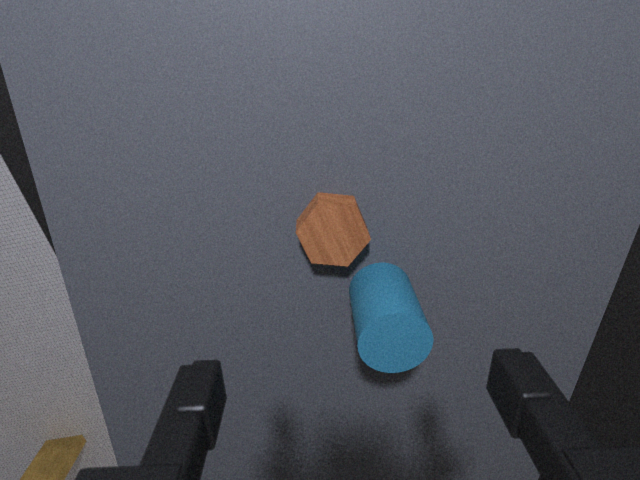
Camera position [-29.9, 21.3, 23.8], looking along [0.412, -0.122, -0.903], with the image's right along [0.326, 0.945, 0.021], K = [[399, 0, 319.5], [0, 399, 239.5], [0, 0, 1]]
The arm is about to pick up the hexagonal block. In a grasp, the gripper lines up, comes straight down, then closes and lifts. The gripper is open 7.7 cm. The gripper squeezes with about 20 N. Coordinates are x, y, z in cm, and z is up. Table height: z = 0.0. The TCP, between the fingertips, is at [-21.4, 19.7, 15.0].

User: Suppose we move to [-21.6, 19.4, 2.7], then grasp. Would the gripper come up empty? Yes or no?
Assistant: Yes

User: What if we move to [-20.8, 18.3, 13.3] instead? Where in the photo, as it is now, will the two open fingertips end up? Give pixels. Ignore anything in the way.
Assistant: [203, 364] and [429, 355]

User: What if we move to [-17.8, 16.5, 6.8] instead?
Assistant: [227, 326] and [375, 321]

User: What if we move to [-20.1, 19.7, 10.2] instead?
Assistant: [260, 314] and [446, 307]

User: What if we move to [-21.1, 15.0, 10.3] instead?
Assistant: [146, 329] and [331, 322]
